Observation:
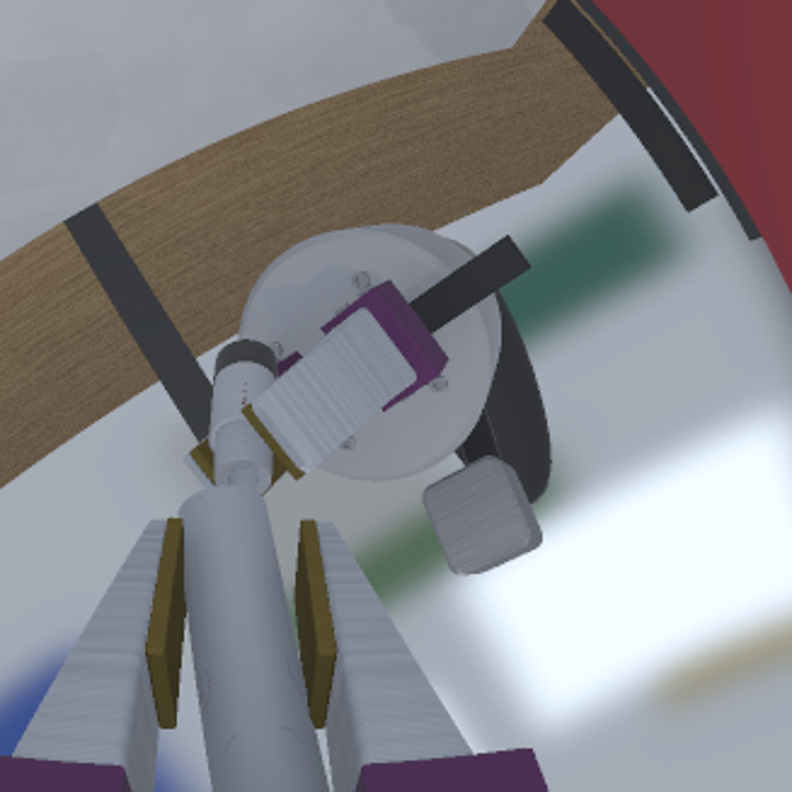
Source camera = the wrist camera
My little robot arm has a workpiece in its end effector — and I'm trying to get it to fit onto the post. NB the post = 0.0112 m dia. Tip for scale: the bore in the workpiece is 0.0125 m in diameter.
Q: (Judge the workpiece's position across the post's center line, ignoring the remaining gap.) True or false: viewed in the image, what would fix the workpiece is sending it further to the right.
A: True
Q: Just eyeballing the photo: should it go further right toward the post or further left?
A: It should go further right.
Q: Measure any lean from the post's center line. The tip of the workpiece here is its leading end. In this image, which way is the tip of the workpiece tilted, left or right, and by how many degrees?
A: Left, 9 degrees
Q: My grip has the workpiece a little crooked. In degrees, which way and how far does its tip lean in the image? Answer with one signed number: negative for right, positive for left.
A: 9°
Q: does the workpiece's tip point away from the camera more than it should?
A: no
